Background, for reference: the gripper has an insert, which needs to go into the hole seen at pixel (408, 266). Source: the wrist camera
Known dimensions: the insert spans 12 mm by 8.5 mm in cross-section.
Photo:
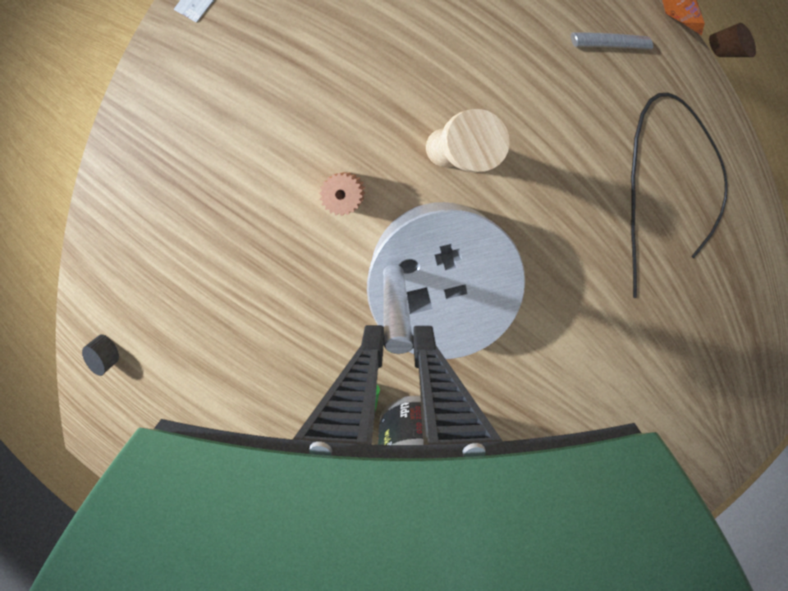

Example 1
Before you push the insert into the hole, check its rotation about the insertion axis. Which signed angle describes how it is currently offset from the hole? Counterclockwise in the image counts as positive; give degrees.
-15°

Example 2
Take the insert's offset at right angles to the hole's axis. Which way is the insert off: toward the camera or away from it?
Away from the camera, 2 mm.

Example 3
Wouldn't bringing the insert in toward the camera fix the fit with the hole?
Yes

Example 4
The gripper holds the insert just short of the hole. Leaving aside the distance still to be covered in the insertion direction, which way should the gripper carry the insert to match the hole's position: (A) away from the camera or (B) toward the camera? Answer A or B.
B

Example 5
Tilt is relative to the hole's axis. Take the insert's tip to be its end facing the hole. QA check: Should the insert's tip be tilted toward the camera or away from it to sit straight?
The tip should be tilted 4° away from the camera.

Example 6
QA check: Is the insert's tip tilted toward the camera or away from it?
The tip is tilted 4° toward the camera.

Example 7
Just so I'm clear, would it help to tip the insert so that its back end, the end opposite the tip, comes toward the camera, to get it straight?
Yes

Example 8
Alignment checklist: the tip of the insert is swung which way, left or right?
left

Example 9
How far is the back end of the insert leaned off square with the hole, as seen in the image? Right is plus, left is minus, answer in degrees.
3°

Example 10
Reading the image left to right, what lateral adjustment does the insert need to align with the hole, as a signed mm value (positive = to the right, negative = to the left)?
+9 mm

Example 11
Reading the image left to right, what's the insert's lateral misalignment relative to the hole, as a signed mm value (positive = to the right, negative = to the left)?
-9 mm
